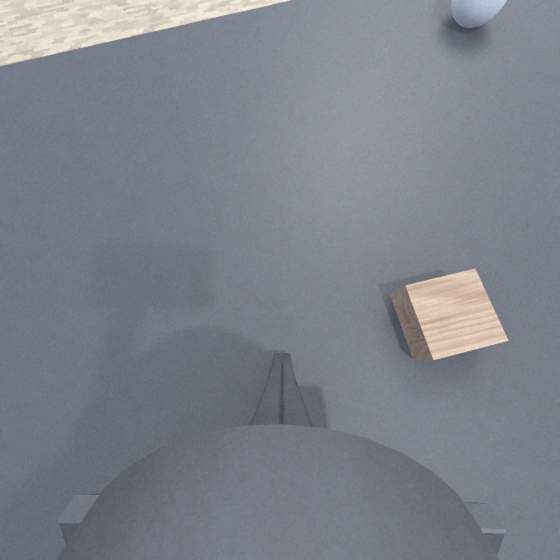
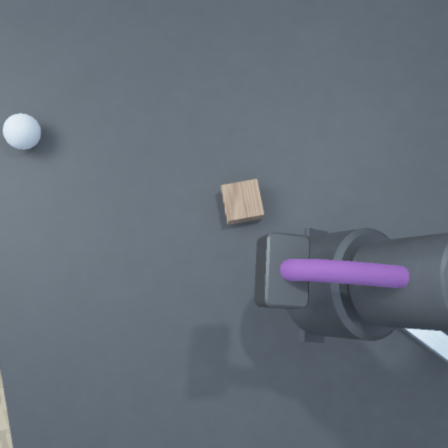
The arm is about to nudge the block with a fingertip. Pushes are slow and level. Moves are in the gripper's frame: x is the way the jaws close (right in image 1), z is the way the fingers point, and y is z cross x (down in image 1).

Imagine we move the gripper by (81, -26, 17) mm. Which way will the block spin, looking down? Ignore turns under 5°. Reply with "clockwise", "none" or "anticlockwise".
clockwise
